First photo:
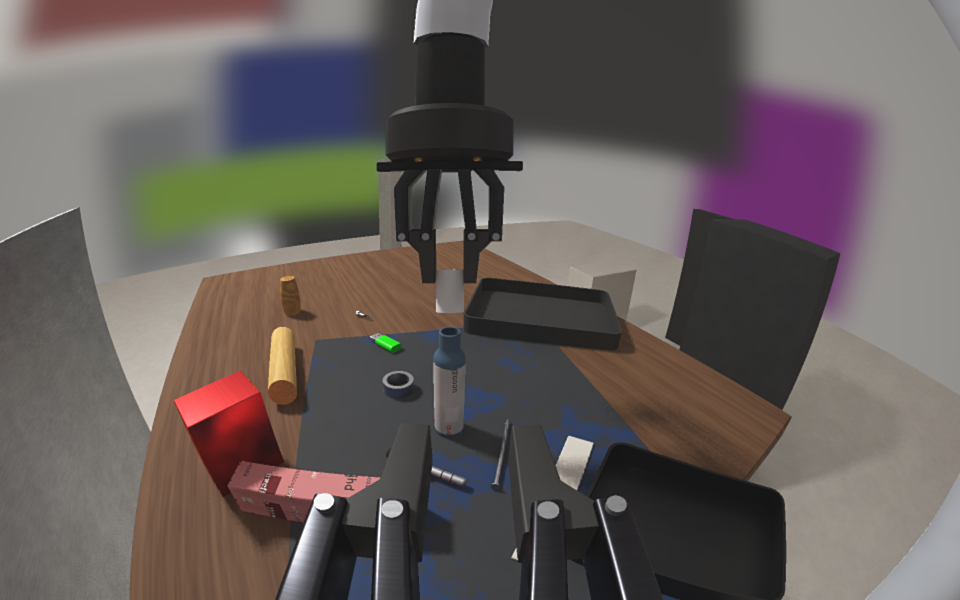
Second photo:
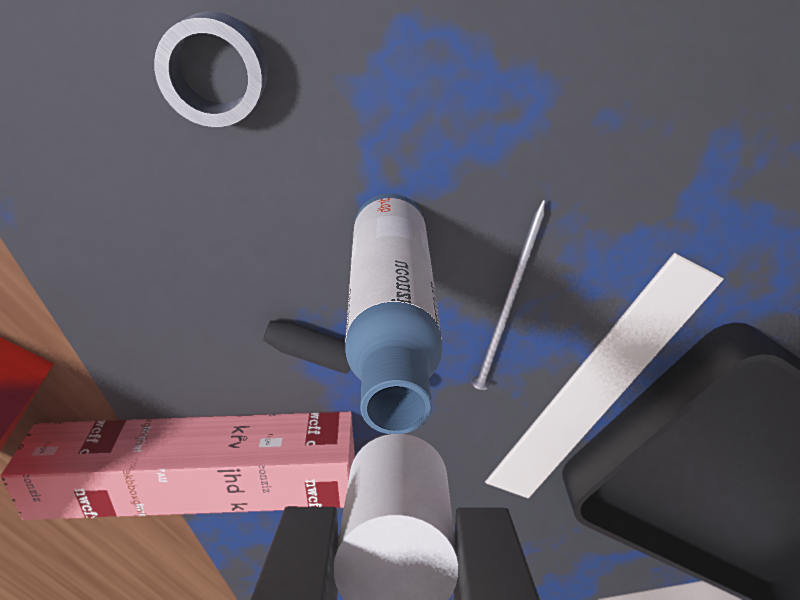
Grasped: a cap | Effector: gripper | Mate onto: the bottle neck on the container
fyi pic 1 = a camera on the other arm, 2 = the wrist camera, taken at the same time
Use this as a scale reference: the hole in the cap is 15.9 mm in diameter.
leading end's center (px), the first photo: (450, 311)
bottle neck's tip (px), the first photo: (449, 331)
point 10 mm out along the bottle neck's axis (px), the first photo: (450, 318)
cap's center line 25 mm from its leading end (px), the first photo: (449, 274)
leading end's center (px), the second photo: (398, 477)
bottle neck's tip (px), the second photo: (396, 409)
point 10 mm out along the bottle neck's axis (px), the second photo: (397, 442)
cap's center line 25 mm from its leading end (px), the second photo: (396, 559)
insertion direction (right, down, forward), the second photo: [-0.03, -0.53, 0.85]
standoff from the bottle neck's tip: 16.3 mm
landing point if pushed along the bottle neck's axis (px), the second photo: (396, 419)
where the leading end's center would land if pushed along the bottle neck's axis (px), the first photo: (449, 333)
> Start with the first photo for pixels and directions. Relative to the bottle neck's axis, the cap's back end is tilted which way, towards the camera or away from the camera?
away
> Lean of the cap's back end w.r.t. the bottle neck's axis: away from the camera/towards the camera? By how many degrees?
away, 19°
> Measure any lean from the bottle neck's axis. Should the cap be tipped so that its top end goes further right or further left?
right
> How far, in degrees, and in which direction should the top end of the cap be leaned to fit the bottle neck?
2° to the right
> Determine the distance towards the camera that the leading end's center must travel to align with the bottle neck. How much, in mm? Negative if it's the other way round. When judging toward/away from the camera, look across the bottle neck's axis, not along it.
-3.0
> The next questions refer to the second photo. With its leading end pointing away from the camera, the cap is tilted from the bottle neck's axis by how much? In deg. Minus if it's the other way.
+19
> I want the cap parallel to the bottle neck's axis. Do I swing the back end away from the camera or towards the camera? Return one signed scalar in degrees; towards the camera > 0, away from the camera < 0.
-19
